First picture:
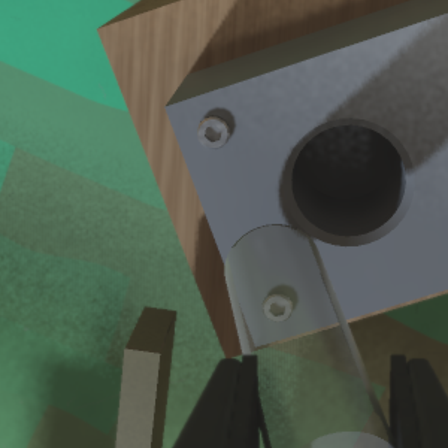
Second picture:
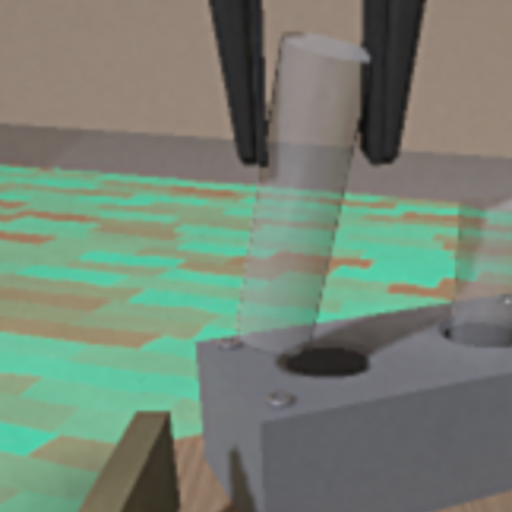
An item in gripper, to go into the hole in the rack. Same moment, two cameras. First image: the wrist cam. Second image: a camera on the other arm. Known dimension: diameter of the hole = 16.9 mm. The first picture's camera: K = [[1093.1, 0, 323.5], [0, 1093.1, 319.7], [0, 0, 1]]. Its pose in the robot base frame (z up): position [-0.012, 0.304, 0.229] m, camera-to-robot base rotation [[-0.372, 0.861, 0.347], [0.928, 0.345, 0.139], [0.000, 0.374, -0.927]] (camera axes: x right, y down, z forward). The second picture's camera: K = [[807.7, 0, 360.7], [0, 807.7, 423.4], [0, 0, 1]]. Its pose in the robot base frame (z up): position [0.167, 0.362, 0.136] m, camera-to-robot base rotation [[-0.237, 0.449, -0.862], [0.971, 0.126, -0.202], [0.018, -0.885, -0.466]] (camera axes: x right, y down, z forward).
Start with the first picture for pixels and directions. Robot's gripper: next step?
Swing the item's tail end 11 degrees left and 9 degrees towards the camera, pivoting on its tip. Shift the item 11 mm right and 10 mm towards the camera. Then guide it straight in.
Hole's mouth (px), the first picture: (348, 183)
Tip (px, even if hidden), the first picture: (272, 264)
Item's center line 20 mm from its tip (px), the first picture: (295, 338)
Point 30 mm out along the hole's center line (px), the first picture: (354, 248)
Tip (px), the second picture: (273, 337)
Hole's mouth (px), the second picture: (328, 357)
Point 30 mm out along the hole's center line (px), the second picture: (328, 203)
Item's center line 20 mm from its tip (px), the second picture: (292, 234)
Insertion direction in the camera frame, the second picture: [-0.02, 0.88, 0.47]
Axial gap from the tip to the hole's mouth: 8 mm
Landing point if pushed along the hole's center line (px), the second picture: (274, 380)
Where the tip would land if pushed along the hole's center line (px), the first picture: (274, 246)

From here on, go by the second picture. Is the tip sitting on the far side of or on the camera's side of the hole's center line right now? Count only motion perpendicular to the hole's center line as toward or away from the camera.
Camera's side

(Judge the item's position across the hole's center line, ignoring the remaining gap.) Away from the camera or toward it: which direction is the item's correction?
Away from the camera.
